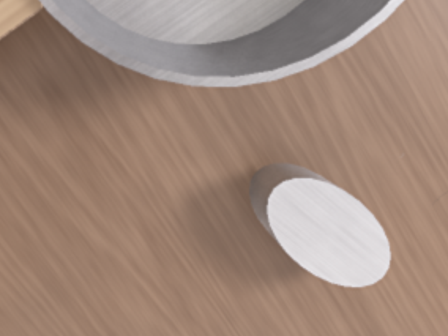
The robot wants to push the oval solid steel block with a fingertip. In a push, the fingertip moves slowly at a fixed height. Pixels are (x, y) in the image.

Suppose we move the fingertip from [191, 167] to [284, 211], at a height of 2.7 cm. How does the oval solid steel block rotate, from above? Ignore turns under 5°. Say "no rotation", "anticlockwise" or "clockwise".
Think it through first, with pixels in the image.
In the image, it goes mostly right.
The center of mass is at [317, 223]. Projected to the push's height, it's at [325, 230].
The push's line passes through the center of mass.
Pushing right, through the center of mass, slides it with almost no turn.
Answer: no rotation
